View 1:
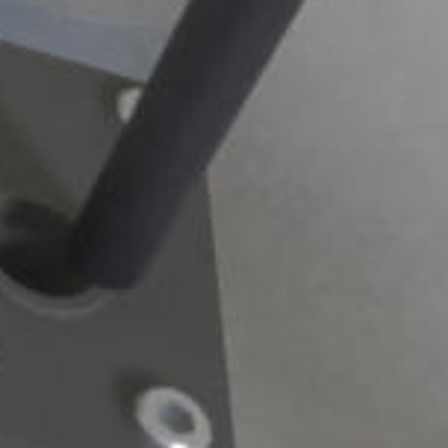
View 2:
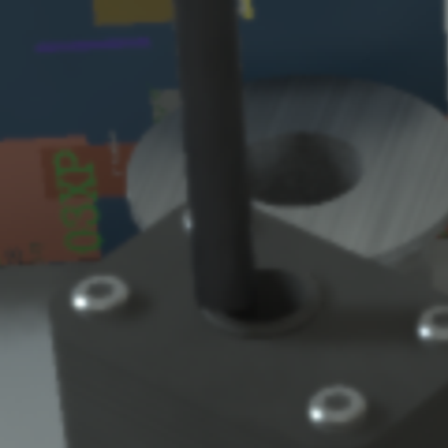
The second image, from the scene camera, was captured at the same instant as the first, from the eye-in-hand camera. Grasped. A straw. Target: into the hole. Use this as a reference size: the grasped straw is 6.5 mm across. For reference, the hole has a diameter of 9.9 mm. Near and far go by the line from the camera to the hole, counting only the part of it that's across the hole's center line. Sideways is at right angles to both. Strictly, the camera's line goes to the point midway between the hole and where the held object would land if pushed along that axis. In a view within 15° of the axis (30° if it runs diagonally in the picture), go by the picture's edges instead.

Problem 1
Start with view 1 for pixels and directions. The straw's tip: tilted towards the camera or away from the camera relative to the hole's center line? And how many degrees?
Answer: Away, 8.2°
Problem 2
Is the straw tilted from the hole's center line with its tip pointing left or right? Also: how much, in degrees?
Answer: Right, 4.2°
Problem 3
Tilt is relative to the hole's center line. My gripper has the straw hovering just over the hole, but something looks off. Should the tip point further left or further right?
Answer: Further left.
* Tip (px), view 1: (105, 256)
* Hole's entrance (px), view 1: (39, 248)
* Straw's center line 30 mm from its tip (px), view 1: (229, 30)
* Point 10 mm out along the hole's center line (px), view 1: (89, 175)
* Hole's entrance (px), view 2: (261, 295)
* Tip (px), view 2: (226, 298)
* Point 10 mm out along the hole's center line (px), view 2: (254, 218)
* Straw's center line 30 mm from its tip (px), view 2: (207, 36)
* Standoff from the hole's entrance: 2.1 mm
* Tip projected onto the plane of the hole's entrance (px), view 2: (228, 314)
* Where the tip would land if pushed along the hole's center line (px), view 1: (94, 270)
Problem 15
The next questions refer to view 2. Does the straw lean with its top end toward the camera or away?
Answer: away
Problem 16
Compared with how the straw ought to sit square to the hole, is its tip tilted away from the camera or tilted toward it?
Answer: Toward it
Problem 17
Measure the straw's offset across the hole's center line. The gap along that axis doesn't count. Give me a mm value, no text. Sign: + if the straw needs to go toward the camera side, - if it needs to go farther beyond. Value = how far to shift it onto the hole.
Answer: -2.8
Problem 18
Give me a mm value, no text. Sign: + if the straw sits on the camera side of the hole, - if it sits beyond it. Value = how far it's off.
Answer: 2.8
